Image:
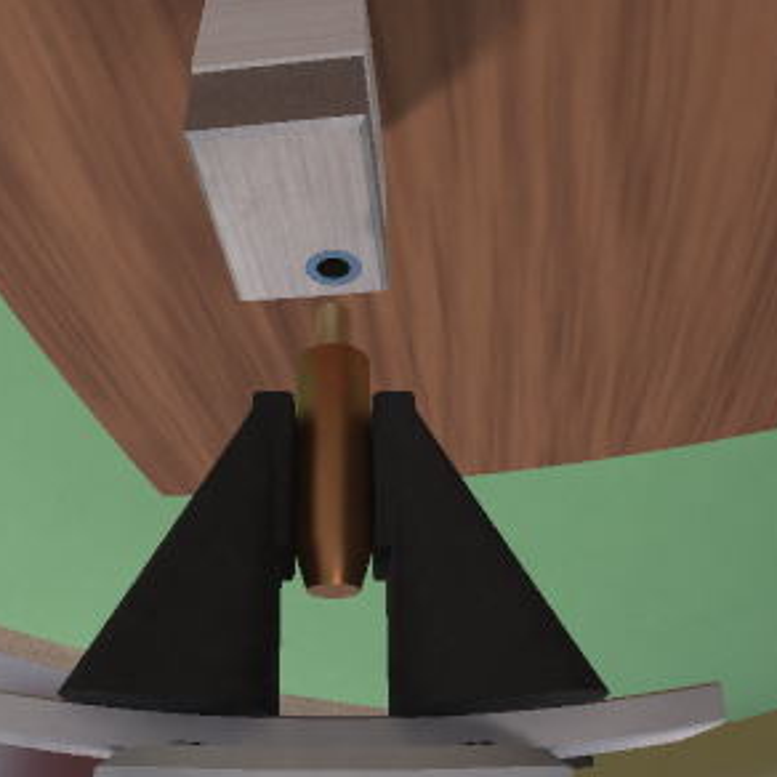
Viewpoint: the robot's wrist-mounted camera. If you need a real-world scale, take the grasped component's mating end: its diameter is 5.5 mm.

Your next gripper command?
Move the grasped component 3.7 mm away from the viewer. Then push it straight in.
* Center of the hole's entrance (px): (333, 268)
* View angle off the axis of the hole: 51°
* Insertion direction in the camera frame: [0.00, -0.71, 0.70]
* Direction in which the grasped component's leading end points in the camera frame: [0.00, -0.71, 0.70]
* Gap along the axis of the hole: 11.7 mm
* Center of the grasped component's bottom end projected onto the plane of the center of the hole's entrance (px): (333, 255)
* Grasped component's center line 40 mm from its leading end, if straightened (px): (333, 529)
